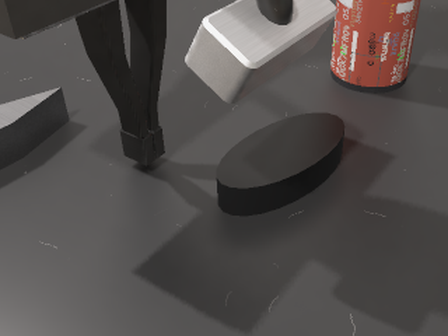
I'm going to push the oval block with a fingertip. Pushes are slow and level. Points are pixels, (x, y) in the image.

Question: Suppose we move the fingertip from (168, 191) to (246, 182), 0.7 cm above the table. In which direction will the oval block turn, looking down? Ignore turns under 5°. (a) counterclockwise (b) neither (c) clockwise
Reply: a
